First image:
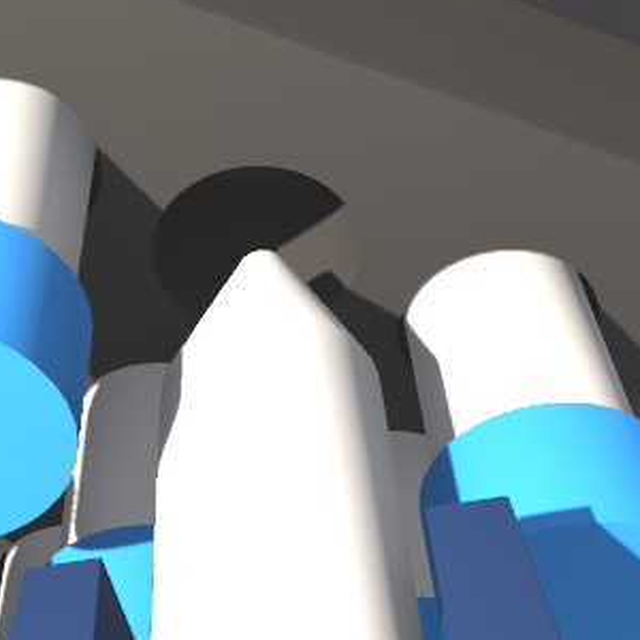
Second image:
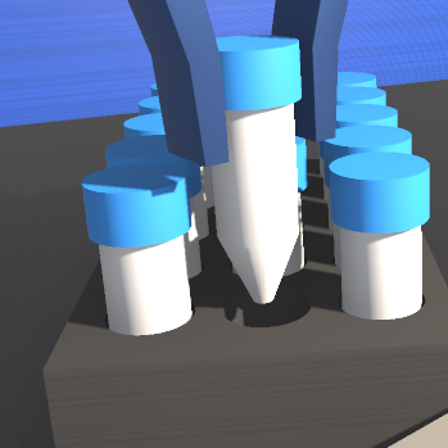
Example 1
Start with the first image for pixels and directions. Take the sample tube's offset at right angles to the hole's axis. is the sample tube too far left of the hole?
no
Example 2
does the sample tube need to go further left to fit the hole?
yes
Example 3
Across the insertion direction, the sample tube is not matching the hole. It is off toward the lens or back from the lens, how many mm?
Back from the lens, 0.7 mm.
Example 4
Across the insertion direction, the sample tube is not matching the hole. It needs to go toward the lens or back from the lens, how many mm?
Toward the lens, 0.7 mm.
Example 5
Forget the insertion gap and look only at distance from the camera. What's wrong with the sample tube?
Too far from the camera.
